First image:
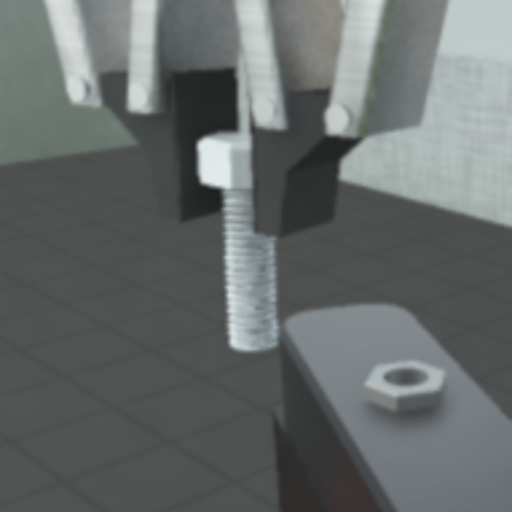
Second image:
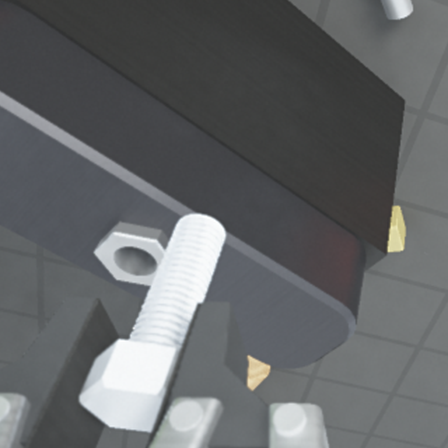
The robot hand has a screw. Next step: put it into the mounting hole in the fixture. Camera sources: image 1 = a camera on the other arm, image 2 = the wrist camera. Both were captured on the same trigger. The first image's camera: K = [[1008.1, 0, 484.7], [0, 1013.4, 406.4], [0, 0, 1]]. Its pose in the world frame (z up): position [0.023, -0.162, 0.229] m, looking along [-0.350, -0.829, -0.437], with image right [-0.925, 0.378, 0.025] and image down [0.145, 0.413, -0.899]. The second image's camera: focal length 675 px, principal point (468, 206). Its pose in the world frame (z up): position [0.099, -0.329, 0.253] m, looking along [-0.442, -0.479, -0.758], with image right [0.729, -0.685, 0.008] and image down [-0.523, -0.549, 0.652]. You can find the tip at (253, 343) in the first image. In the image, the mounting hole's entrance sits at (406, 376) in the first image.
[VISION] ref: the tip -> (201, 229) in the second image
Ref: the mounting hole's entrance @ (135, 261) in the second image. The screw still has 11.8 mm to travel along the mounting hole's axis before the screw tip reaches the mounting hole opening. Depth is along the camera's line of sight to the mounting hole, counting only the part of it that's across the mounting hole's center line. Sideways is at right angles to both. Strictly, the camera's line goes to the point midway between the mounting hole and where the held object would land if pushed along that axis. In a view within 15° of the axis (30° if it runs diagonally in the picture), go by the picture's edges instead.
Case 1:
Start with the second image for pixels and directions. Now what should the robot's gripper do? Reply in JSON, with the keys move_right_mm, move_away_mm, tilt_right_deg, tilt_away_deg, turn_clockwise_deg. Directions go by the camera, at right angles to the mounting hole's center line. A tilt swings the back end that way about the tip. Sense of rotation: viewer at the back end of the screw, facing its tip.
{"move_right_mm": -9.8, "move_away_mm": 31.4, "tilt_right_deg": -2, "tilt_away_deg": -3, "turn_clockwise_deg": 0}
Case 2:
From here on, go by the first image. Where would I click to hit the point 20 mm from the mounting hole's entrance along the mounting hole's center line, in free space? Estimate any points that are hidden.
(405, 292)
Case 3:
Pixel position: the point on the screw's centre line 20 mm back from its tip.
(250, 249)
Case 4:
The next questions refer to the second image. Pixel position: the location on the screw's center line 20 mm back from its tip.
(172, 305)
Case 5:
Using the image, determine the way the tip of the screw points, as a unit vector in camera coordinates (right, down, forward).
[-0.01, -0.70, 0.71]
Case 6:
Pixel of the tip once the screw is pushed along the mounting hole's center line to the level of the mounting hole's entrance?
(217, 194)
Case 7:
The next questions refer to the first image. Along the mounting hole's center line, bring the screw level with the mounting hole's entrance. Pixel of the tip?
(258, 394)
